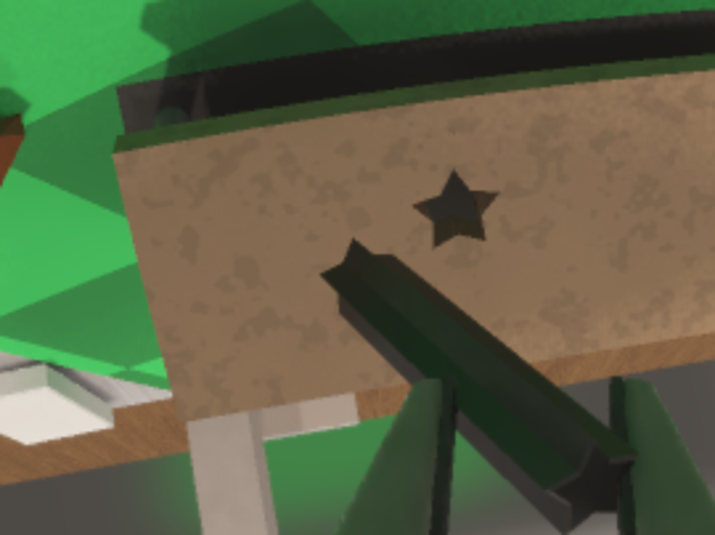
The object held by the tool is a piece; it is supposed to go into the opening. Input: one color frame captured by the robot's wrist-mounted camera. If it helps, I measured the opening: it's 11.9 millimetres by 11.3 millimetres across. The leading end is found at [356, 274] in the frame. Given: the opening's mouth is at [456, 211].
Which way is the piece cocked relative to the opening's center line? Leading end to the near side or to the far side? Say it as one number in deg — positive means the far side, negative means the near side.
2
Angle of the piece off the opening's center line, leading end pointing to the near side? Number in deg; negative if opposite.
-2
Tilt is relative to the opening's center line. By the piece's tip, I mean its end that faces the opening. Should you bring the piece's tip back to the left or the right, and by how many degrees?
The right, 18°
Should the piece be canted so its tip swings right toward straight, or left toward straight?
Right
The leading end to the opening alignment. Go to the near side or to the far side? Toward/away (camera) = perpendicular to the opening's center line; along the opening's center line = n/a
Far side
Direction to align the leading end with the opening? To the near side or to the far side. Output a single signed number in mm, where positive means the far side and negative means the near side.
3.5
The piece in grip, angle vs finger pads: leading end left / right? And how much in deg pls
30° left
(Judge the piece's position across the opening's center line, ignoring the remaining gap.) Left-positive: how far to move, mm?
-14.2 mm
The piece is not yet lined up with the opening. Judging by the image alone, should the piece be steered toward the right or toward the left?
Toward the right
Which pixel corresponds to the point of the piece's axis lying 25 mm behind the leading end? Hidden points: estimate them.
[451, 359]
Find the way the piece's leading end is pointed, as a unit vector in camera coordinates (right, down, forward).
[-0.51, -0.44, 0.74]
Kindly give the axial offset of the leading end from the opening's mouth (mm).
14.1
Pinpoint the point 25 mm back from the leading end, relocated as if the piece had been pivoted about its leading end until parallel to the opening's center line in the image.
[382, 395]
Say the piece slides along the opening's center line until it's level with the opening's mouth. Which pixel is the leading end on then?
[345, 222]
